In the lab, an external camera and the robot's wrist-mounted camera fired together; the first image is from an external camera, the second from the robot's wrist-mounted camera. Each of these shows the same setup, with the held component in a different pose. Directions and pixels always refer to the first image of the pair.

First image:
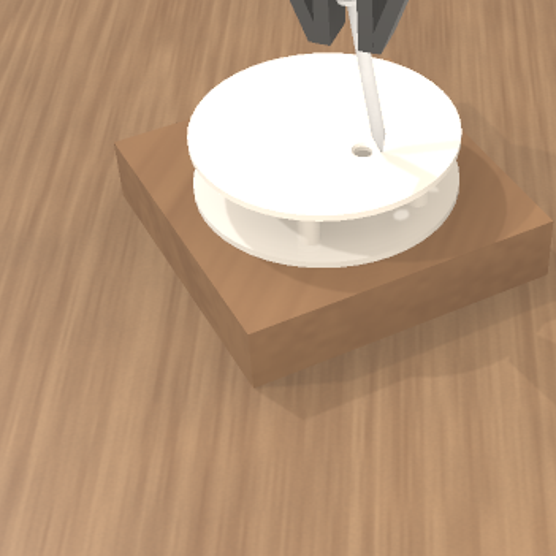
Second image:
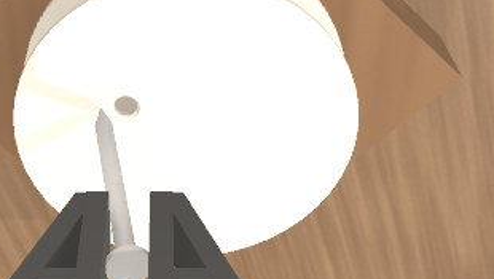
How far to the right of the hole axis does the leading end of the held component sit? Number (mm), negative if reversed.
4.0

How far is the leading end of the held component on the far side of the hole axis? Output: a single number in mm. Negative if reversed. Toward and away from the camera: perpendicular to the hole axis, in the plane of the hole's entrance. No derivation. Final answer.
-1.1

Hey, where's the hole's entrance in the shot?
[363, 149]

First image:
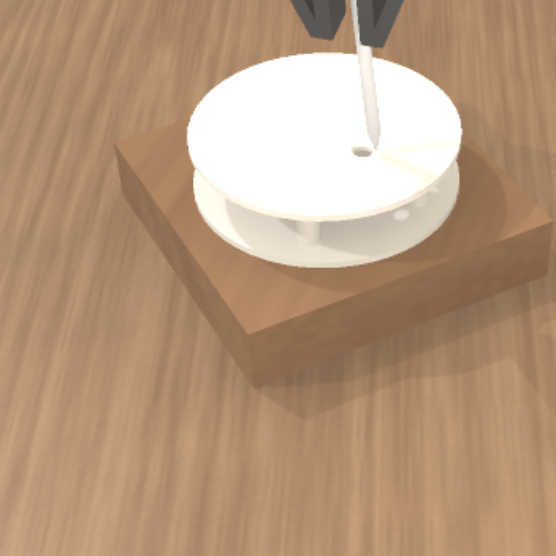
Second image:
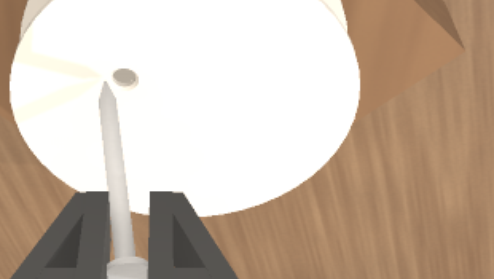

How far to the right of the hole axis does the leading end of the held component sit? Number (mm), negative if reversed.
2.8

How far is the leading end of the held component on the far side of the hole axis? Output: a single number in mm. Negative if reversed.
-1.3

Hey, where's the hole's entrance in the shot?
[363, 149]

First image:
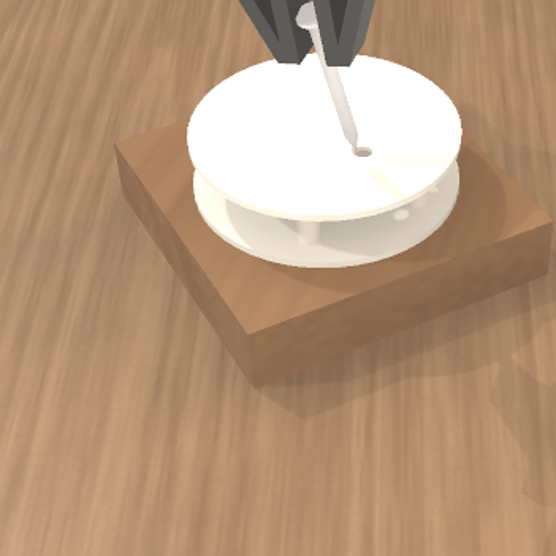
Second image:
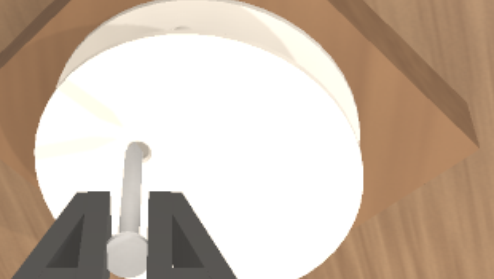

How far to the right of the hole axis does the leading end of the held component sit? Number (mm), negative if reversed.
-1.5

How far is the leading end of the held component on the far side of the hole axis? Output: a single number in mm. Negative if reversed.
-4.1

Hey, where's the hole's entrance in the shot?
[363, 149]
